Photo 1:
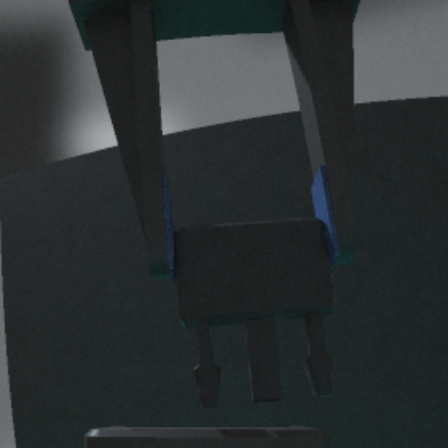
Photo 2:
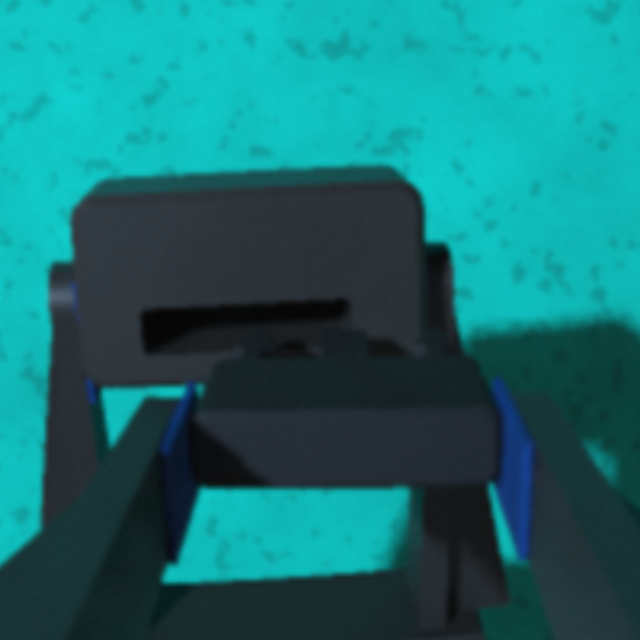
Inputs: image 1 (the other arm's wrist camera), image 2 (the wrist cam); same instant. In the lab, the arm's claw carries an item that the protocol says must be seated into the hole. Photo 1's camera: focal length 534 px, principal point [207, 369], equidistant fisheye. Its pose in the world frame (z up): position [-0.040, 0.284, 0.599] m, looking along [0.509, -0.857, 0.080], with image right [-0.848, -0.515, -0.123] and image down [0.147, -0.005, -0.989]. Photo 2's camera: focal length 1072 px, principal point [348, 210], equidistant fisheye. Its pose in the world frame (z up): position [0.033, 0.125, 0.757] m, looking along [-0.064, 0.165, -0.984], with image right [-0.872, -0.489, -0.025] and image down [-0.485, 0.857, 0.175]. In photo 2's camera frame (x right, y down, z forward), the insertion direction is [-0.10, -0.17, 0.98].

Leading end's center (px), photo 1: [267, 401]
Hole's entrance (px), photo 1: [202, 429]
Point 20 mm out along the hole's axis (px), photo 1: [202, 345]
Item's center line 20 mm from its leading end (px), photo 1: [258, 317]
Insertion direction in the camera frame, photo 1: [0.00, 1.00, -0.09]
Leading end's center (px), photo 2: [344, 351]
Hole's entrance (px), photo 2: [246, 327]
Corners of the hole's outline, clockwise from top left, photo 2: [138, 308], [351, 297], [353, 345], [142, 356]
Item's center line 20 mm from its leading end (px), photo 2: [345, 391]
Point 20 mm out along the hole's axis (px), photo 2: [247, 366]
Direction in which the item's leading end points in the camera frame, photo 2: [-0.01, -0.15, 0.99]
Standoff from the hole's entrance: 6 mm
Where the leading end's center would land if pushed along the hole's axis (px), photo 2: [340, 339]
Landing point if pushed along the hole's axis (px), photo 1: [267, 429]
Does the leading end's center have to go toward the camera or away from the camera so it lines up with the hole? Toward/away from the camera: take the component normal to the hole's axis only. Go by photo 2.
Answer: Toward
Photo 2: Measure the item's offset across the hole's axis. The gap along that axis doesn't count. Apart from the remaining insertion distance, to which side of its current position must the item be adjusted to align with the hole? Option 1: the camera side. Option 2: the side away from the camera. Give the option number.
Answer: 1
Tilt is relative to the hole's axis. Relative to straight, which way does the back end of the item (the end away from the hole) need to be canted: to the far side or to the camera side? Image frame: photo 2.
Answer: Far side
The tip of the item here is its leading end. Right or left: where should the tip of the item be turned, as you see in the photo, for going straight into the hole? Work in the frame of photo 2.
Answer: left
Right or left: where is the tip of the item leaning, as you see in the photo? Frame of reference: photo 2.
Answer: right
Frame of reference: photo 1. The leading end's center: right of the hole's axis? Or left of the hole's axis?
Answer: Right
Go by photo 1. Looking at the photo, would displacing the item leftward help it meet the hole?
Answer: Yes
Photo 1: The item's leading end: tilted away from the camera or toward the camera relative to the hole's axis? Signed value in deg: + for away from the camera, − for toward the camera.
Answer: -1
